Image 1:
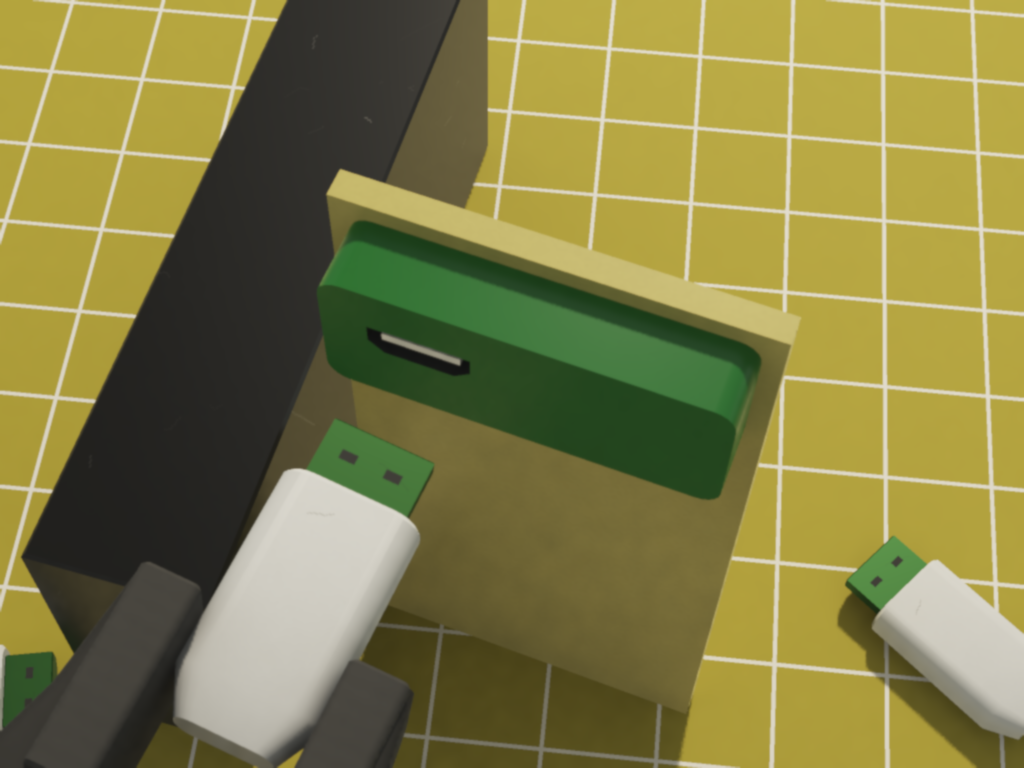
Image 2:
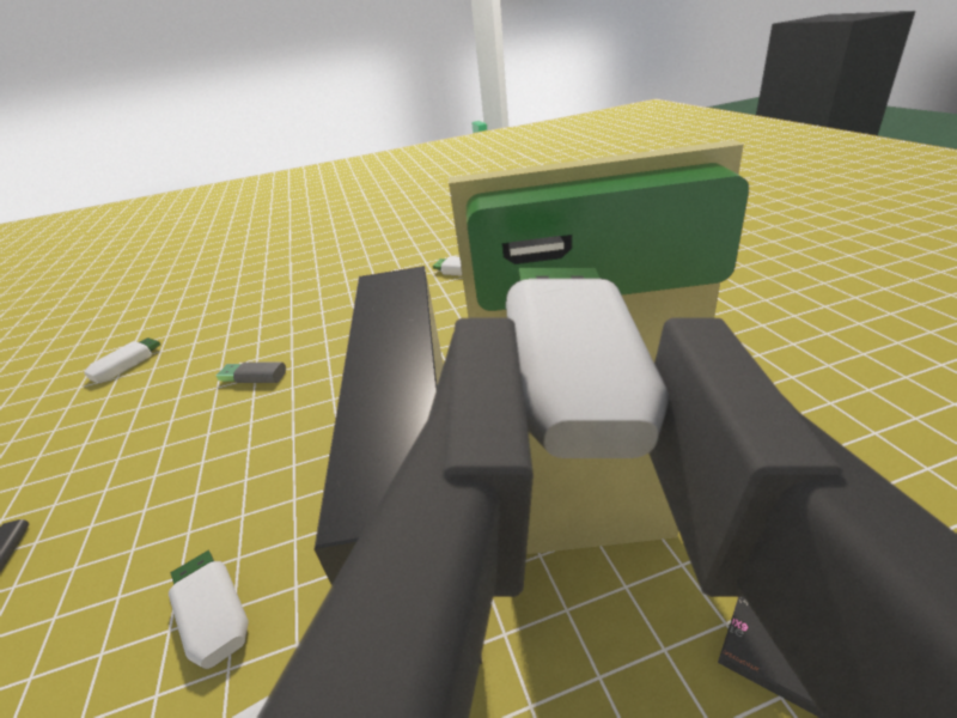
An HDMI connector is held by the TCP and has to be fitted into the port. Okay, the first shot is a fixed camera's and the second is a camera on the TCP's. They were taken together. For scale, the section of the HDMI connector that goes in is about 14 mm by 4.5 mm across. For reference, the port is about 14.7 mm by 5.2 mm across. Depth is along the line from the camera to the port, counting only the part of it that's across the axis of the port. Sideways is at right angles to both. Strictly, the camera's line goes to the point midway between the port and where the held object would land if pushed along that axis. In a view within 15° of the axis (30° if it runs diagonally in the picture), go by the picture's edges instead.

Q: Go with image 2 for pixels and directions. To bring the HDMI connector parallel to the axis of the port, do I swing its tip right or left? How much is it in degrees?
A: Left, 3 deg
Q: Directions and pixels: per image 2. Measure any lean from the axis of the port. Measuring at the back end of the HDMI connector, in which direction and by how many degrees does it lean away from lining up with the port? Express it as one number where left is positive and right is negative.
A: +3°
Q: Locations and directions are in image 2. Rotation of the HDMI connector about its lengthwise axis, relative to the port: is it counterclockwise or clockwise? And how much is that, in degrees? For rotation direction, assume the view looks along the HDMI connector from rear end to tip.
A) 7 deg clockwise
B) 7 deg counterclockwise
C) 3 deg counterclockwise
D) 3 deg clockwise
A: A
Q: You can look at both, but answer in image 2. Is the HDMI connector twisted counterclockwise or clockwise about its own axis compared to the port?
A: Clockwise
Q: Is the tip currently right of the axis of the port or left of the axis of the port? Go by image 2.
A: Right
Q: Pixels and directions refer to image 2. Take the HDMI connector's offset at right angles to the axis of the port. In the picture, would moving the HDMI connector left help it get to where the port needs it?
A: Yes
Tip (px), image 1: (384, 447)
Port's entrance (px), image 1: (418, 354)
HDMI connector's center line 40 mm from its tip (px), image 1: (235, 722)
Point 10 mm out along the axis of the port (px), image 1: (388, 415)
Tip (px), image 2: (555, 278)
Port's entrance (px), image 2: (537, 250)
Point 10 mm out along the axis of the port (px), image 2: (544, 270)
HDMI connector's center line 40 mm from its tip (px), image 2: (596, 423)
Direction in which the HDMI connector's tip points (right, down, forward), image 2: [0.00, -0.57, 0.82]
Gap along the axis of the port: 14.5 mm
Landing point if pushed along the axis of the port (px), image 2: (543, 248)
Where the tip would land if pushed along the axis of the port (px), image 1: (428, 356)
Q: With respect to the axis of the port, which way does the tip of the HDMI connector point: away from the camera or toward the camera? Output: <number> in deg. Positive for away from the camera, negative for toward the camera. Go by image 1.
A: -1
